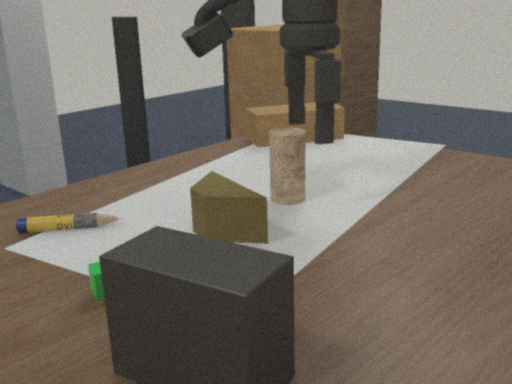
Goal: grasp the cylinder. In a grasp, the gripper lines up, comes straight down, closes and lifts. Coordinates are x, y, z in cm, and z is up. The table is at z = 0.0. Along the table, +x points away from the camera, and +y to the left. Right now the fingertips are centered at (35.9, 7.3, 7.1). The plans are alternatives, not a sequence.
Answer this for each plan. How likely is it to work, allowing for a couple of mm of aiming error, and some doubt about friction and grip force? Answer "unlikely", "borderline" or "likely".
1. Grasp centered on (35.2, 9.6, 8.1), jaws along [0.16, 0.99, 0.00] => unlikely
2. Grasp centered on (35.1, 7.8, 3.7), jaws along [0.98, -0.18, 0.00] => borderline
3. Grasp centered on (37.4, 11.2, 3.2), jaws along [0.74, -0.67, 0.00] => unlikely
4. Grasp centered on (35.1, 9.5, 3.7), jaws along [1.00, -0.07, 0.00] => likely
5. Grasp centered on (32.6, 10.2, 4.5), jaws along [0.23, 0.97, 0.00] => unlikely
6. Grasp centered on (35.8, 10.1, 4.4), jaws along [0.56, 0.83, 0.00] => likely
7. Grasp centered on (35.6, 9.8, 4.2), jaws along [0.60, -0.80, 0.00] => likely
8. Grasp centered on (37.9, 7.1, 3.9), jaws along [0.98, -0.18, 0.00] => unlikely
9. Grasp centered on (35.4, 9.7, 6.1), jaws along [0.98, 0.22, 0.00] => likely
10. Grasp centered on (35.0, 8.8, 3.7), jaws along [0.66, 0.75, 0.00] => likely
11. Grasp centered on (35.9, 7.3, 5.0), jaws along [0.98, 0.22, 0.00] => unlikely
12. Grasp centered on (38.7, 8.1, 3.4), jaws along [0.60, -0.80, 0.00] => unlikely
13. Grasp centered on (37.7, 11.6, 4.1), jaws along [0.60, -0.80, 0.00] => unlikely
